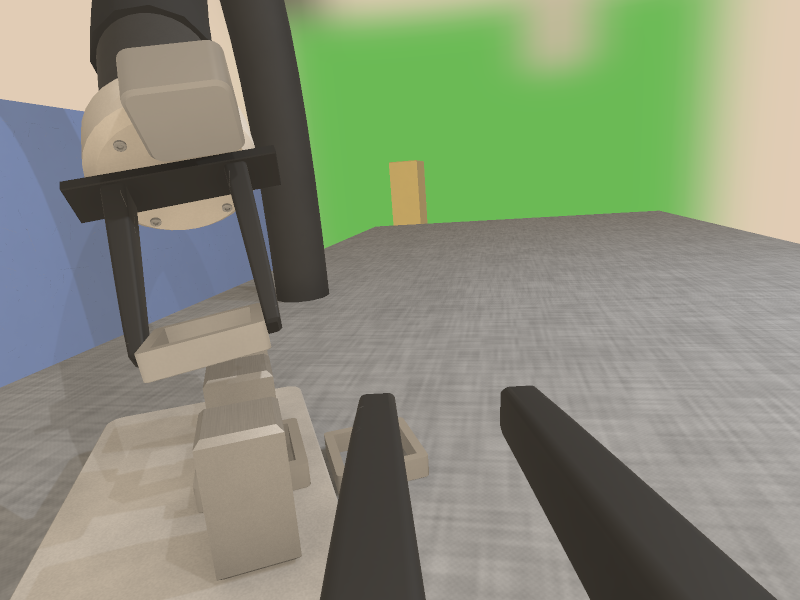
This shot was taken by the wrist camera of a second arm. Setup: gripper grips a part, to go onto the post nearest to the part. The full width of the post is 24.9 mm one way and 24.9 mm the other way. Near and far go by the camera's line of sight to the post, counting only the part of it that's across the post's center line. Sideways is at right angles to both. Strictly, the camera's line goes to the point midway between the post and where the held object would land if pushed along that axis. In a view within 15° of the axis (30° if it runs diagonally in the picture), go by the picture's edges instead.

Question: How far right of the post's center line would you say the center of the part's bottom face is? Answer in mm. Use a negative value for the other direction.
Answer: -7.8
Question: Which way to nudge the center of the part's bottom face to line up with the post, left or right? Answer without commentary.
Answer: Right
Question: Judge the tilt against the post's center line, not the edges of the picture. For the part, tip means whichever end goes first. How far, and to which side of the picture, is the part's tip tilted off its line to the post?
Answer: 6.5° to the right
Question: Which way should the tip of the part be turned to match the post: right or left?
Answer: Left
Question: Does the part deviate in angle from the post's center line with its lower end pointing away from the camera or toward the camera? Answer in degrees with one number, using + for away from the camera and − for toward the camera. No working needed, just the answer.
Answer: -3.5
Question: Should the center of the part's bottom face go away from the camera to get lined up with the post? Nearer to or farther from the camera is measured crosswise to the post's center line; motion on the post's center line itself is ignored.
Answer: Yes
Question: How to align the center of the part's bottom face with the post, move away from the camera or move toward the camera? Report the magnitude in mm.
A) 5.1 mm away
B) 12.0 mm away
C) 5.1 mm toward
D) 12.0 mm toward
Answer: A
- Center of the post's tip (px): (237, 366)
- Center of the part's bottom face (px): (212, 350)
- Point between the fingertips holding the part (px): (210, 344)
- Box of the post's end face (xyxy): [207, 353, 266, 380]
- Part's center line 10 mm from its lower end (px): (205, 325)
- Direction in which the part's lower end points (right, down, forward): [0.20, 0.96, 0.21]
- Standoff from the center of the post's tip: 9.4 mm
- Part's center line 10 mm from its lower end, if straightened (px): (208, 325)
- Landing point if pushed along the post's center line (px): (216, 374)
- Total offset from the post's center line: 9.4 mm
